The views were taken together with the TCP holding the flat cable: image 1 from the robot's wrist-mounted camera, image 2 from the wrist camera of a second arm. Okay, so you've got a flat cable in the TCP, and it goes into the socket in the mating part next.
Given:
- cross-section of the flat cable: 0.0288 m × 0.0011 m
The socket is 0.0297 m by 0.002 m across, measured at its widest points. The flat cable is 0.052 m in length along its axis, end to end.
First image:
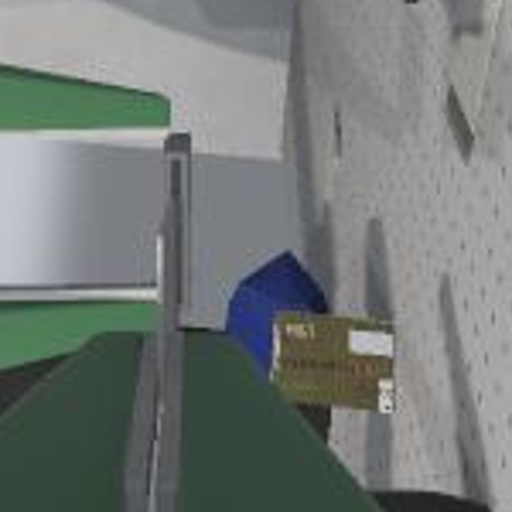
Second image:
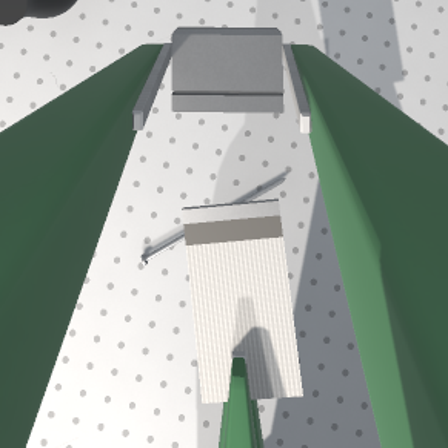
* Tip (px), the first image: (176, 271)
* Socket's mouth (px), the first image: (177, 232)
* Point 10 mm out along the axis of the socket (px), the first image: (176, 246)
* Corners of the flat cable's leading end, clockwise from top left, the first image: (172, 189), (178, 189), (179, 355), (173, 355)
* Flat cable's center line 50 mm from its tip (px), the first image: (161, 350)
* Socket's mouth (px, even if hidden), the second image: (227, 109)
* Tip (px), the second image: (230, 204)
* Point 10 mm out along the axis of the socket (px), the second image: (227, 143)
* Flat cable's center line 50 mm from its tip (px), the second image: (251, 389)
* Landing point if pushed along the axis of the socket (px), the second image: (229, 108)
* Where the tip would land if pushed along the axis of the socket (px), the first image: (179, 230)
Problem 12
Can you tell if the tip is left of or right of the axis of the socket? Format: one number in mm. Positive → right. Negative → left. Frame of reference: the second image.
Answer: 0.5
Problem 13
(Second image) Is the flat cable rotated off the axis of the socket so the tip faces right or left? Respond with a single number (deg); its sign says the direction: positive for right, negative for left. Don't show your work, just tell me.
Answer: -6.3
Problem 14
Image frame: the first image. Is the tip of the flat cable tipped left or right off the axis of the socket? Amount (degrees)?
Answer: Right, 1.3 degrees
